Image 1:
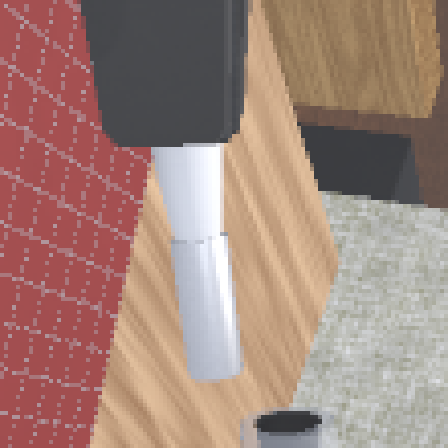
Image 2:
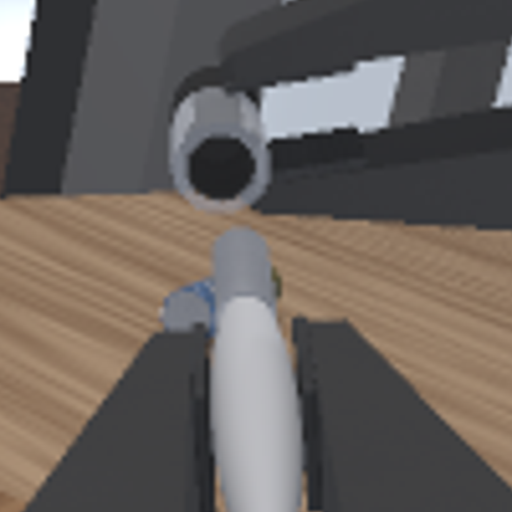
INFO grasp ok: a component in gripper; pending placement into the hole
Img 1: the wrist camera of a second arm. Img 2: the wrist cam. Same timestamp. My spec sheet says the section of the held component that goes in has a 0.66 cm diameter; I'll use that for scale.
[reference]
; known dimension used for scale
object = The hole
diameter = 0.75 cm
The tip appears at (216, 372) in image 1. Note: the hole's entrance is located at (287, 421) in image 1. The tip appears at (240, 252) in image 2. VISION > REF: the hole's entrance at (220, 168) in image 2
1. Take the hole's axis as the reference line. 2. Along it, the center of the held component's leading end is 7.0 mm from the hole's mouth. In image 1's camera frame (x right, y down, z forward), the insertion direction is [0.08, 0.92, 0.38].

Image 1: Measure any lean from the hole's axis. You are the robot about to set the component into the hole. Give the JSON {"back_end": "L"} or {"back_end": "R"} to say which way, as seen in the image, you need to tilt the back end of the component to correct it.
{"back_end": "R"}

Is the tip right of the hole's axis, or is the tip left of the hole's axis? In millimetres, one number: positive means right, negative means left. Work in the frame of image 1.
-8.1

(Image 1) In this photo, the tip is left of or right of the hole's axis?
Left

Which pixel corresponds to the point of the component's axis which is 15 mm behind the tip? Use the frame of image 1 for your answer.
(199, 247)

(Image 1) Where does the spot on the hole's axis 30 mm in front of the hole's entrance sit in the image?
(272, 169)

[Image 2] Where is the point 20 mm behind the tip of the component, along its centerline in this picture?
(247, 335)

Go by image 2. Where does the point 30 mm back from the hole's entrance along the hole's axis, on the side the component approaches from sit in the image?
(230, 269)

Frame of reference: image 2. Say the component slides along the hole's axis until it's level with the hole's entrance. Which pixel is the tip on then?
(237, 229)

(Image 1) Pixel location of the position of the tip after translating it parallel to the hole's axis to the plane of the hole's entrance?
(221, 428)

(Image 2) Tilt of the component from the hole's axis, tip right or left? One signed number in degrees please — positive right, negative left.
0

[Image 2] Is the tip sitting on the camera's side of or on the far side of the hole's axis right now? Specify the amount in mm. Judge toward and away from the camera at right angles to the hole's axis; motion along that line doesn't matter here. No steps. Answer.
8.0 mm to the far side

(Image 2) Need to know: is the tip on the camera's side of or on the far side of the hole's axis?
Far side
